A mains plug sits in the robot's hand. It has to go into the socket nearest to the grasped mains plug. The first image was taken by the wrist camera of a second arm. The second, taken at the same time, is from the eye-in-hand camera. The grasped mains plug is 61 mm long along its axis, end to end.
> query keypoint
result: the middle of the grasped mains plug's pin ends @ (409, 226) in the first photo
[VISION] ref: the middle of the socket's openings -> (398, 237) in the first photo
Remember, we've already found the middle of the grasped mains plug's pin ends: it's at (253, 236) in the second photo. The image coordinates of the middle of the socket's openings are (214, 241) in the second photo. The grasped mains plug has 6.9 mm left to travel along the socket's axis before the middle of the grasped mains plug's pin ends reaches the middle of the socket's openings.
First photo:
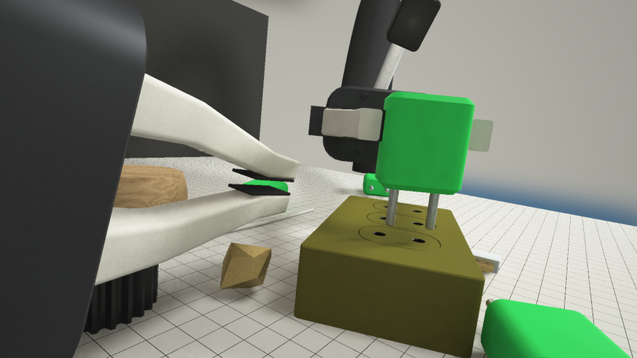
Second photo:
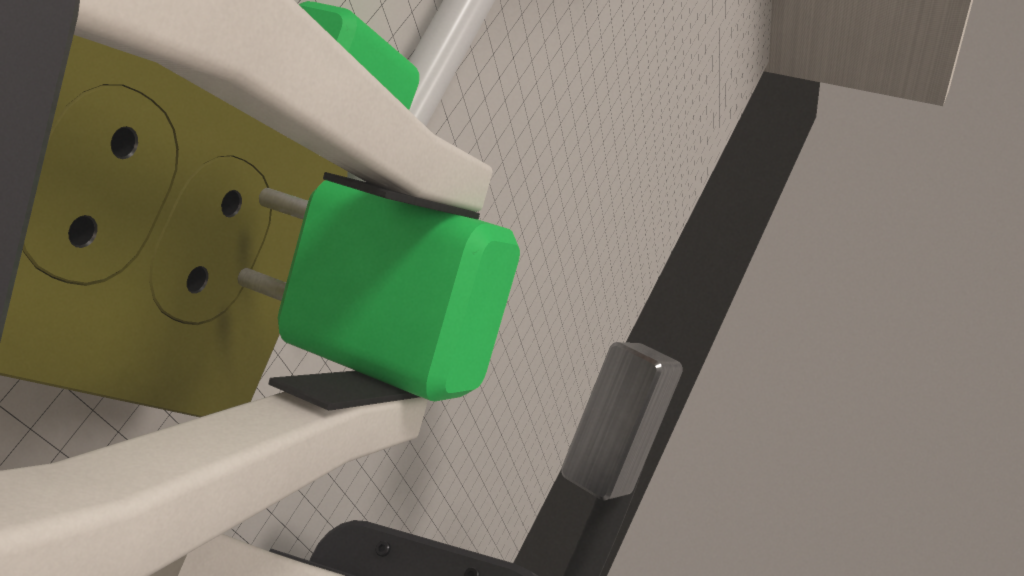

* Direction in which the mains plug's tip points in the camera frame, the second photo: [-0.87, -0.29, 0.39]
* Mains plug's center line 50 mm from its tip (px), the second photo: (437, 301)

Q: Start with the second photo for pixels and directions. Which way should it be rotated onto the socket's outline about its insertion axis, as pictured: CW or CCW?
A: CW

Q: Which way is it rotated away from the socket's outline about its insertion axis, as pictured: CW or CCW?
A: CCW

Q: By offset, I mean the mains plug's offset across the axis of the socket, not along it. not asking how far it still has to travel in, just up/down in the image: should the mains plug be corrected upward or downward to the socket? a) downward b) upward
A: a

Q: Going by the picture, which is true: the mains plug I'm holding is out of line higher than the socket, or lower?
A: higher
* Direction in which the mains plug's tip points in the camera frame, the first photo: [-0.10, 0.98, 0.17]

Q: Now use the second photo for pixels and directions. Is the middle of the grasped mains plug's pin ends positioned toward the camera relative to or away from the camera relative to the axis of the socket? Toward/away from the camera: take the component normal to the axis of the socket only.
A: Away

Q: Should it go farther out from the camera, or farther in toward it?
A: Farther in toward the camera, 3.6 mm.
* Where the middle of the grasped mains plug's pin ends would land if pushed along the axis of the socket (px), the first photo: (407, 240)
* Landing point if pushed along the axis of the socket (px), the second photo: (230, 228)
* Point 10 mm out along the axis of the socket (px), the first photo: (401, 217)

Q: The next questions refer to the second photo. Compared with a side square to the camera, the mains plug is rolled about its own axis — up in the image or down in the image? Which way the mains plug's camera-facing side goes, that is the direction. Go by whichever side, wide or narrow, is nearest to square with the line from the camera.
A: Down
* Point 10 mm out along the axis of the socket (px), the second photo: (247, 253)

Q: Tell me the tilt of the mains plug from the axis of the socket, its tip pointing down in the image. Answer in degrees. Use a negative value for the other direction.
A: 0

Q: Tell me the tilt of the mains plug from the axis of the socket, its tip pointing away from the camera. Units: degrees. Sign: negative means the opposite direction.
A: -1
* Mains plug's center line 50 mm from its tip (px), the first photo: (424, 121)

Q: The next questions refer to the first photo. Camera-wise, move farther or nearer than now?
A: Farther

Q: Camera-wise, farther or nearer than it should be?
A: Nearer
